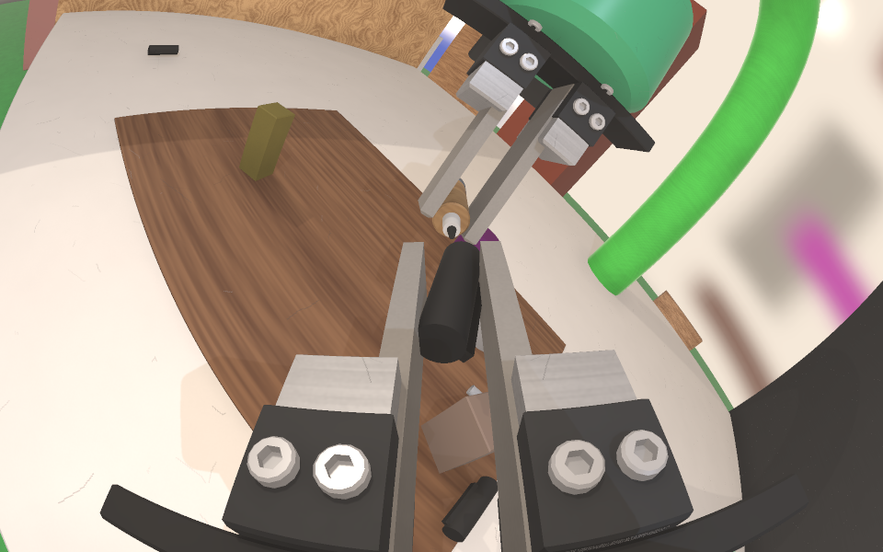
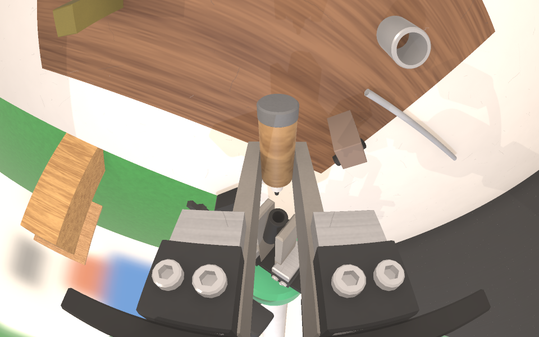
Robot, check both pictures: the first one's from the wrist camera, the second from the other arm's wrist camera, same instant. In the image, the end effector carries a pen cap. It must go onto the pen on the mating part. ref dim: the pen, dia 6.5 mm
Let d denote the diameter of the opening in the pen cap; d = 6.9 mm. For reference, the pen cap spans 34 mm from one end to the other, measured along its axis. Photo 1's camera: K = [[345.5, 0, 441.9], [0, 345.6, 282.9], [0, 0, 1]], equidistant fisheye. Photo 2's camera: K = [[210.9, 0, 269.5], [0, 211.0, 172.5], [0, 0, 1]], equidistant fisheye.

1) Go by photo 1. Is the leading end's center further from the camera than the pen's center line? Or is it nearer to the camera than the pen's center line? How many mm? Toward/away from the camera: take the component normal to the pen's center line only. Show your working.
Photo 1: leading end at [462, 258], pen at [451, 236]
Photo 2: leading end at [278, 216], pen at [276, 193]
Let g be the gap along the axis, d the offset away from photo 1's camera, and s the offset to the right in photo 1
s ≈ 2.7 mm
In photo 1 it looks 6.0 mm out along the axis: 0.44 g + 0.9 d - 0.03 s = 6.0
In photo 2 it looks 12.5 mm out along the axis: 0.6 g - 0.63 d + 0.49 s = 12.5
Solving: g = 17.0 mm, d = -1.6 mm
So: 1.6 mm nearer
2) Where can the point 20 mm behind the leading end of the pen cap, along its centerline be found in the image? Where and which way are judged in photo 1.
[450, 301]
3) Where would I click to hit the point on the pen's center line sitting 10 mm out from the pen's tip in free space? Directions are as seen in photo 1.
[452, 251]
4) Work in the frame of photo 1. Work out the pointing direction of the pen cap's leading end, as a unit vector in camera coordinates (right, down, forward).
[0.18, -0.56, 0.81]
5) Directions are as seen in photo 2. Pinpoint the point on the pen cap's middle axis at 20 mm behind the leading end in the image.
[273, 229]
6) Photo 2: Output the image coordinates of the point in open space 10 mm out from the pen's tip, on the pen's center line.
[276, 205]
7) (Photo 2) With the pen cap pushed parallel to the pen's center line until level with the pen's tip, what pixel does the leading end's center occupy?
[279, 198]
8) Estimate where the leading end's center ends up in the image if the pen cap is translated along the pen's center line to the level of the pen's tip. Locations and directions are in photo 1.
[460, 231]
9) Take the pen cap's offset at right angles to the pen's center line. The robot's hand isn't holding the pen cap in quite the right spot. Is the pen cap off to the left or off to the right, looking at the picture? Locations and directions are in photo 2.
It's off to the right.
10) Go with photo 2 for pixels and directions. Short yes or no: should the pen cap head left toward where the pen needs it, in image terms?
Yes
